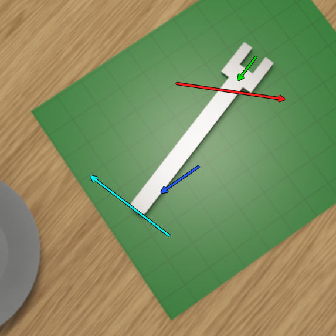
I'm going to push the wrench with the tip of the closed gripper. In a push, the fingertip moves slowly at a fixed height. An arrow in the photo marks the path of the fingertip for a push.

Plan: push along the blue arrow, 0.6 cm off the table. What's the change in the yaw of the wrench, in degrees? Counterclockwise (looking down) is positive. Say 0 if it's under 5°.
0
